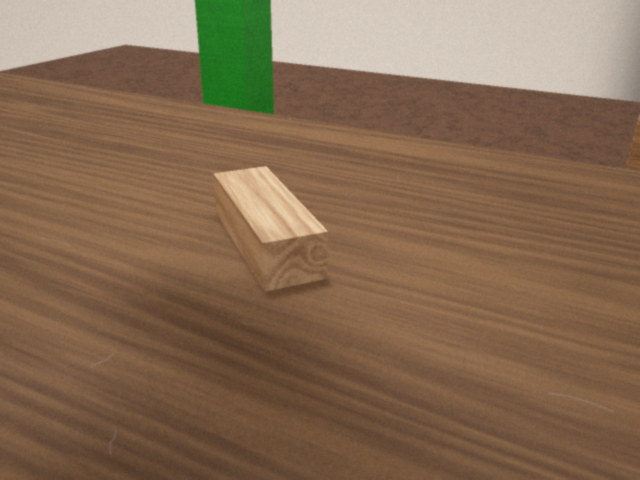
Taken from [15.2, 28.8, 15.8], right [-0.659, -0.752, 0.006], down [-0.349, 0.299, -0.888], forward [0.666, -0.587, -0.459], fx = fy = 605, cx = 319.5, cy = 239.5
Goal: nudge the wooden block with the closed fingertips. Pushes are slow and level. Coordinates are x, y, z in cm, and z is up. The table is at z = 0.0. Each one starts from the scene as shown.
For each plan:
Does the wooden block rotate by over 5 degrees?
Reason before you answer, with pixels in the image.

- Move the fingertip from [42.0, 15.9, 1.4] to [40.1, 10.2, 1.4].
Center of mass: [265, 221]
Path: [168, 232] to [275, 215]
Looking along the push, its line passes 0.5 cm left of the center of mass.
Pushing on the left turns it clockwise.
Answer: Yes.

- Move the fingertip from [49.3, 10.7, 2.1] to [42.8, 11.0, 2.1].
Center of mass: [265, 221]
Path: [185, 161] to [236, 192]
The line of the push goes through the center of mass.
That leaves almost no lever to turn it.
Answer: No.

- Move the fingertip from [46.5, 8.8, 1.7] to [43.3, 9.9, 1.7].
Center of mass: [265, 221]
Path: [231, 172] to [246, 191]
The line of the push goes through the center of mass.
That leaves almost no lever to turn it.
Answer: No.

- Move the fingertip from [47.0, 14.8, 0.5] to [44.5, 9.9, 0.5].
Center of mass: [265, 221]
Path: [146, 213] to [237, 204]
Looking along the push, its line passes 4.7 cm left of the center of mass.
Pushing on the left turns it clockwise.
Answer: Yes.

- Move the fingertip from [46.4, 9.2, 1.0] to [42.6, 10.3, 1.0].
Center of mass: [265, 221]
Path: [229, 184] to [249, 207]
The line of the push goes through the center of mass.
That leaves almost no lever to turn it.
Answer: No.
